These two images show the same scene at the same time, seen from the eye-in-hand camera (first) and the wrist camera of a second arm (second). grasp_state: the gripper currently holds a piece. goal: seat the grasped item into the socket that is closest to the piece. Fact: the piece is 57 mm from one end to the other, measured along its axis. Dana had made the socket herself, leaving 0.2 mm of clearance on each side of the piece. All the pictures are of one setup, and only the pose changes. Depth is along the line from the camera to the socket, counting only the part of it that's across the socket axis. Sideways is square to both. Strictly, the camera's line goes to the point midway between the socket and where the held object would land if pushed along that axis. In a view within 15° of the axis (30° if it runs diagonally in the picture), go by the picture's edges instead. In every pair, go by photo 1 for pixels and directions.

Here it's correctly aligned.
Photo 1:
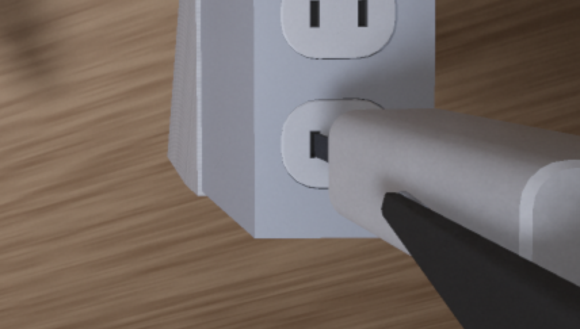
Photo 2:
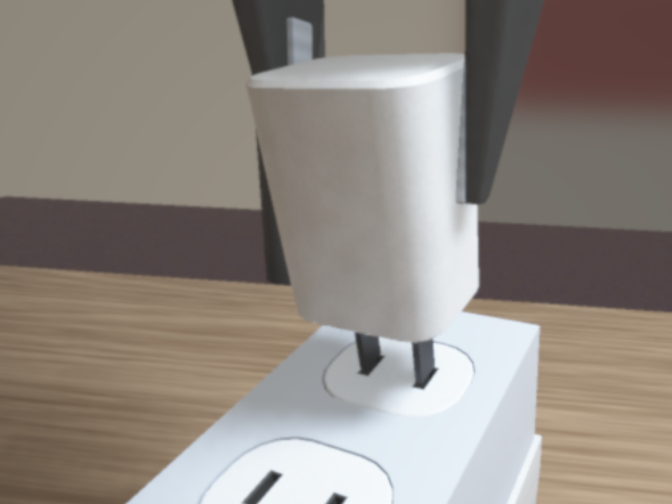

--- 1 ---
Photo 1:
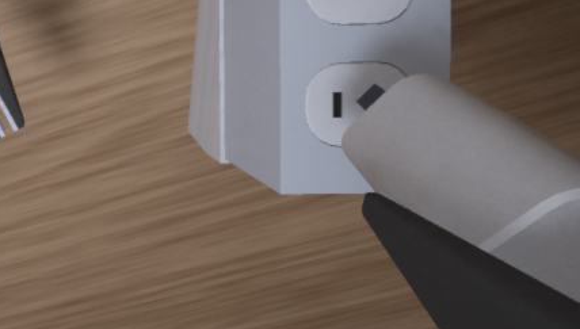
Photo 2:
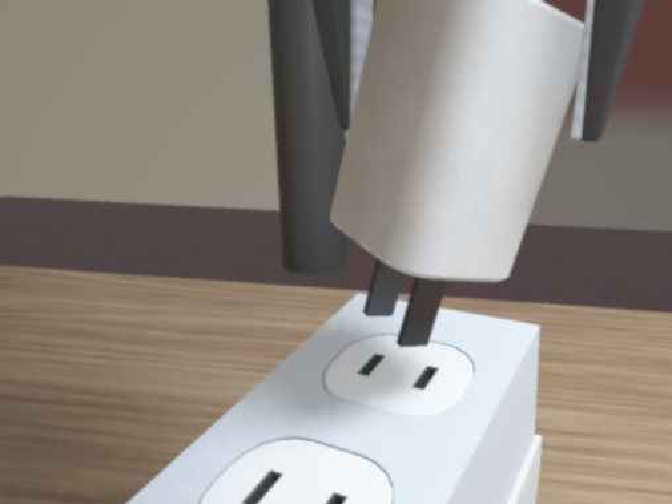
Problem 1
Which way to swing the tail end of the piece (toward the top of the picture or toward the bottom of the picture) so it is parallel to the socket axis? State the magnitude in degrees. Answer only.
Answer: Up, 20°
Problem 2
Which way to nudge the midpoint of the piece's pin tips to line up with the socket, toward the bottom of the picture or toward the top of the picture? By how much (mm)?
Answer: Down, 1.5 mm
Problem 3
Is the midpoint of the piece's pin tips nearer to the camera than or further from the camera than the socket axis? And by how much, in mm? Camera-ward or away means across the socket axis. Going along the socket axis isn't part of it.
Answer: Nearer, 1.7 mm
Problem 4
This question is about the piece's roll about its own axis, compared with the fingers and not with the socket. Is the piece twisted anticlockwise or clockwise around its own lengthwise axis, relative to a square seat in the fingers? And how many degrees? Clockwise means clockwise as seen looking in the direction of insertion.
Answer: Clockwise, 29°

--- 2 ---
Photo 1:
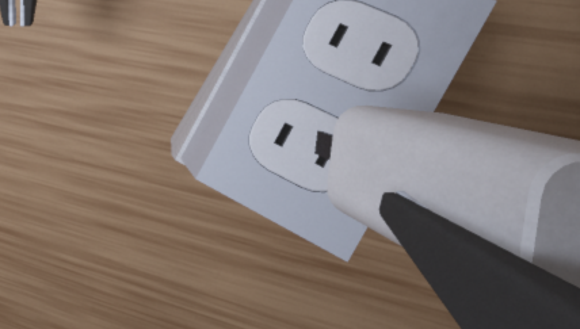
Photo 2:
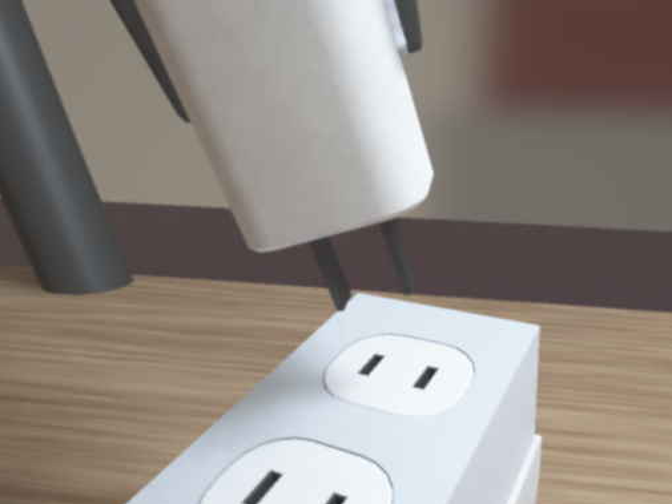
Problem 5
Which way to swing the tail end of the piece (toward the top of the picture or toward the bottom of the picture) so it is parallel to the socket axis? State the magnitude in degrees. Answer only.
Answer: Up, 1°
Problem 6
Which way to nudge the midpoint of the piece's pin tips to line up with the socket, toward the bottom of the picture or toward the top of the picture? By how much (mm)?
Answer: Down, 3.8 mm
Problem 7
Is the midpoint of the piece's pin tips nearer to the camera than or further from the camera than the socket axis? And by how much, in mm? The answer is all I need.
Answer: Further, 0.6 mm
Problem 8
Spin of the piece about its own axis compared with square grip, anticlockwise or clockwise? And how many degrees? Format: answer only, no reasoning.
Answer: Clockwise, 7°

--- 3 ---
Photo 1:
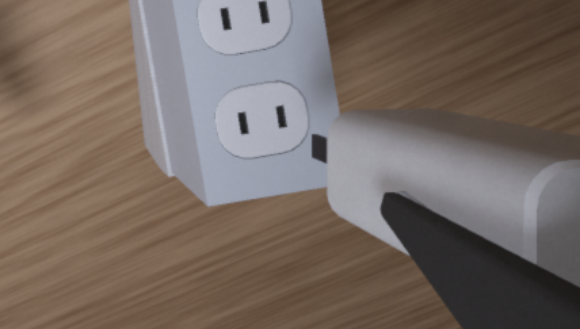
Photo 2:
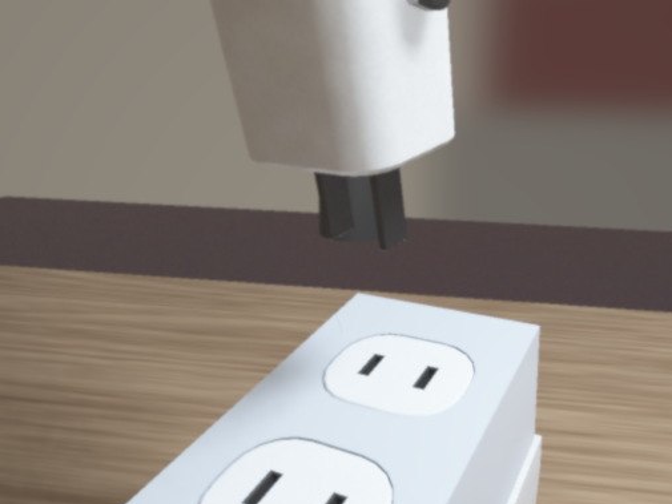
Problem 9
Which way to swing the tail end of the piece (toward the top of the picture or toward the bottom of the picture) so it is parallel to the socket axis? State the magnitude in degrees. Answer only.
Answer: Down, 1°
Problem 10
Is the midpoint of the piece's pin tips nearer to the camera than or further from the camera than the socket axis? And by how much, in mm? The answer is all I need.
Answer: Further, 4.6 mm
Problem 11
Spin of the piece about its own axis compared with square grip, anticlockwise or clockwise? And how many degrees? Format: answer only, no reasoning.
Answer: 0°

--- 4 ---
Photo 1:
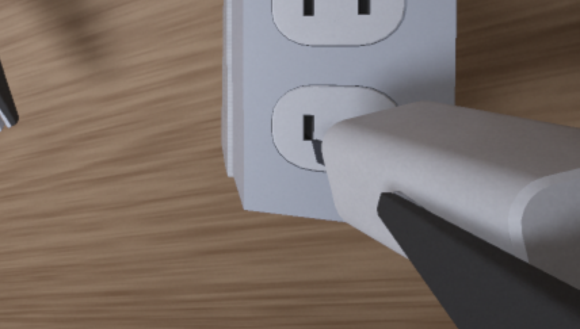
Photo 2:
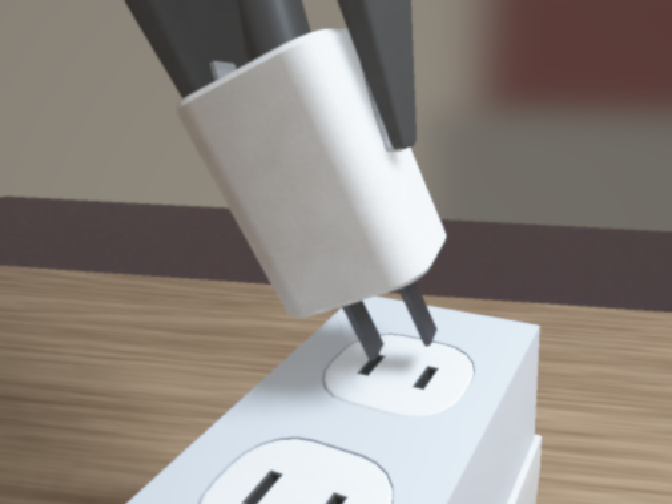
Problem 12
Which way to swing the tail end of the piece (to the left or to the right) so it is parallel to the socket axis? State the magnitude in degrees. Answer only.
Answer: Left, 21°
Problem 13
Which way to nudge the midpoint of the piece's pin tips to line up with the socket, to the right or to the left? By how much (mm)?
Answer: Right, 0.1 mm
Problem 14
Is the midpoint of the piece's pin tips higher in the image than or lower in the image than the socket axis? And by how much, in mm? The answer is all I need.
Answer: Lower, 3.3 mm
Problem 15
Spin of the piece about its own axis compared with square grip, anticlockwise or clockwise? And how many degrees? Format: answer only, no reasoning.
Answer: Anticlockwise, 13°
